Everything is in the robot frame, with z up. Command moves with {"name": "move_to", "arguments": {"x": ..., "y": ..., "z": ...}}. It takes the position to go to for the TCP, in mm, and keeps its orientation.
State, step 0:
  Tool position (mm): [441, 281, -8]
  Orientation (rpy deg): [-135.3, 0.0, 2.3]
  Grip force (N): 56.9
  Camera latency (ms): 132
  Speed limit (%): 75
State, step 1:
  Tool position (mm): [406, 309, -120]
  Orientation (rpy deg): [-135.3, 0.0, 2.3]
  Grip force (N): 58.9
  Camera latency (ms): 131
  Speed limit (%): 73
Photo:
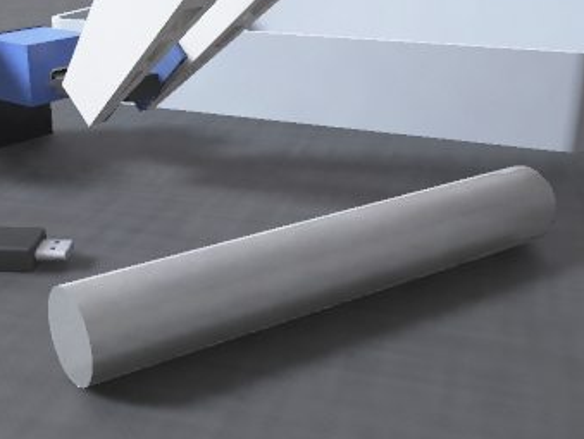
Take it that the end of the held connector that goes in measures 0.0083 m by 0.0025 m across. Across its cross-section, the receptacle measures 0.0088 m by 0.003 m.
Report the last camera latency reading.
131 ms
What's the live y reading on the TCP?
309 mm
